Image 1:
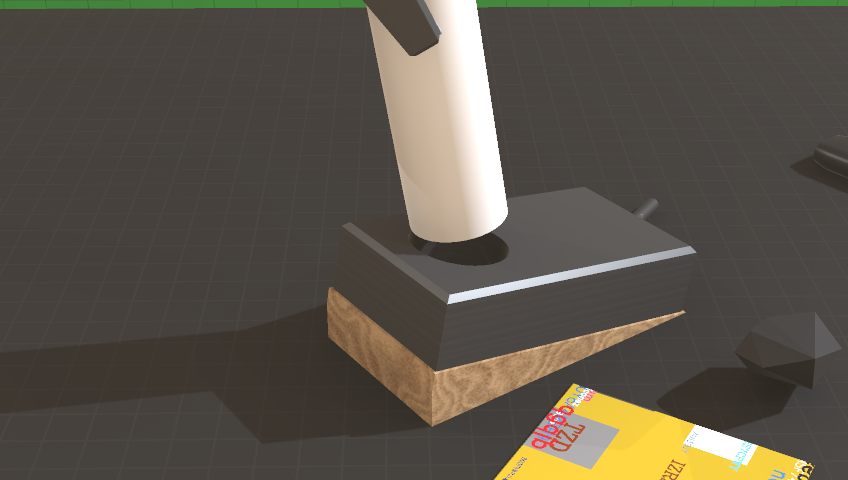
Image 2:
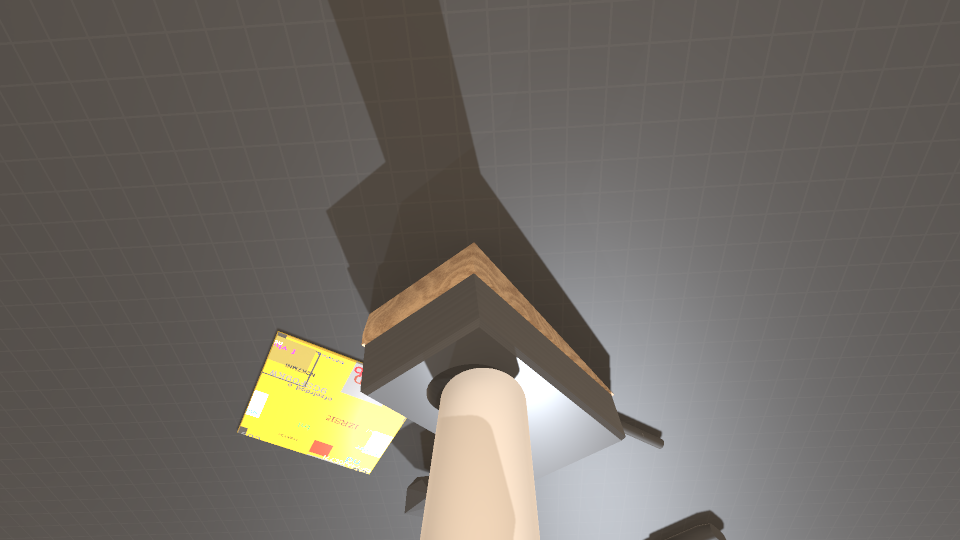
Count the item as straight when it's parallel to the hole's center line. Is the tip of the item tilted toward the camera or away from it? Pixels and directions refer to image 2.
away
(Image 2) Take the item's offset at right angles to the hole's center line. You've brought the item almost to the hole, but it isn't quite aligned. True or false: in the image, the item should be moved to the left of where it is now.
True
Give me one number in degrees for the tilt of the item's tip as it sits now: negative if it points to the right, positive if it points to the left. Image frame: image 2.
-5°
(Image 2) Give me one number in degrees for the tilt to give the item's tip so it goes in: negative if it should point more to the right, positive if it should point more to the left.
+5°
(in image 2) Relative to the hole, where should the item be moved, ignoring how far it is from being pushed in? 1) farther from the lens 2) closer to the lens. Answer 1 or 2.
1
